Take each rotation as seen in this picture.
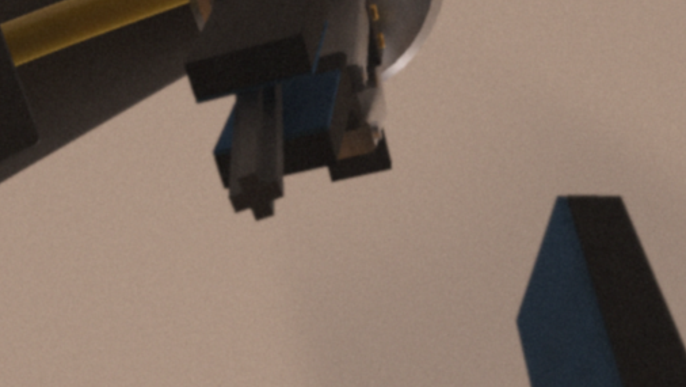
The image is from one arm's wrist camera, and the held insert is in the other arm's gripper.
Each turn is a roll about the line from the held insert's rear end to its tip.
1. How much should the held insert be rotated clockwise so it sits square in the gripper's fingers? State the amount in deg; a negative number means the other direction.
5.0
